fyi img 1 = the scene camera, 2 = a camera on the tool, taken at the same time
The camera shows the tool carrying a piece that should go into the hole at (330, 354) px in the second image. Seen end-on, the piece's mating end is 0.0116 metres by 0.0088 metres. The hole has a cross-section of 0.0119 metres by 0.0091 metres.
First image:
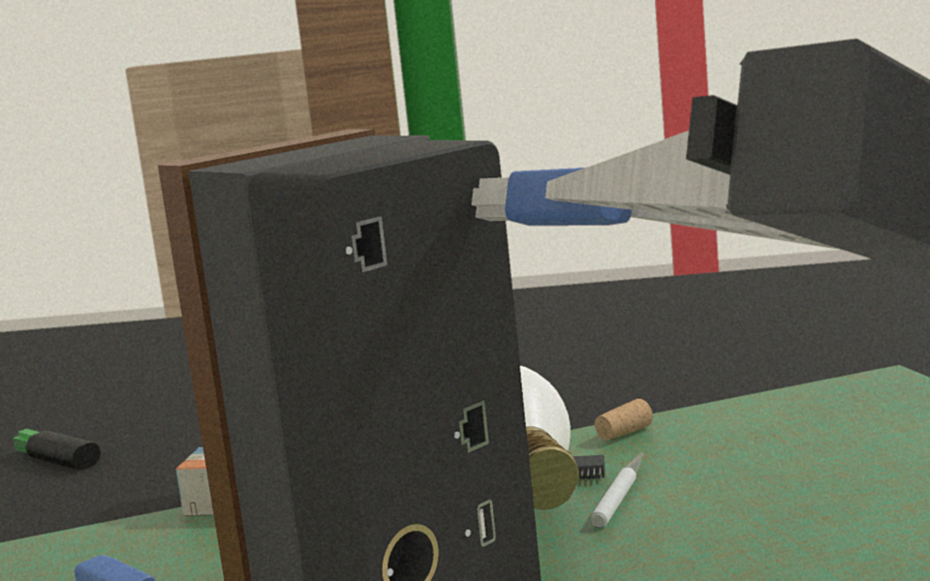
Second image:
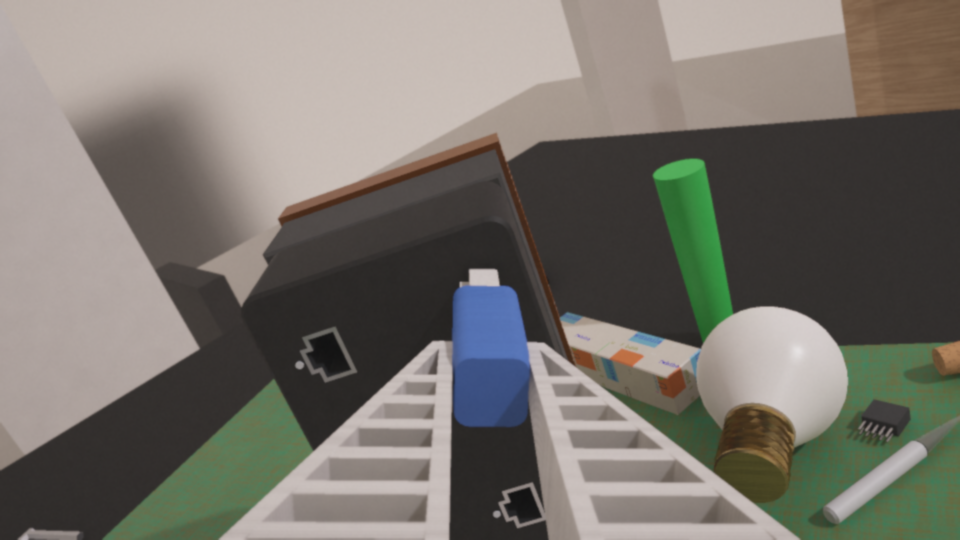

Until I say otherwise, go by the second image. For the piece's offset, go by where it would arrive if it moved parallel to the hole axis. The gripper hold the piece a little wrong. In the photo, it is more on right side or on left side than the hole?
Right side

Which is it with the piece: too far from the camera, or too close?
Too close to the camera, 25.2 mm.

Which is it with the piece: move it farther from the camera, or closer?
Move it farther from the camera, 25.2 mm.

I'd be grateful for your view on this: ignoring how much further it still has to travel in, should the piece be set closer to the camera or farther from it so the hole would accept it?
farther

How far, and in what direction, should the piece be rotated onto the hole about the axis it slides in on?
20.9 degrees counterclockwise

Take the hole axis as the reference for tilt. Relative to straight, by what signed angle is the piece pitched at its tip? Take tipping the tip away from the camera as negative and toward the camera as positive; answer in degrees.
-3.5°
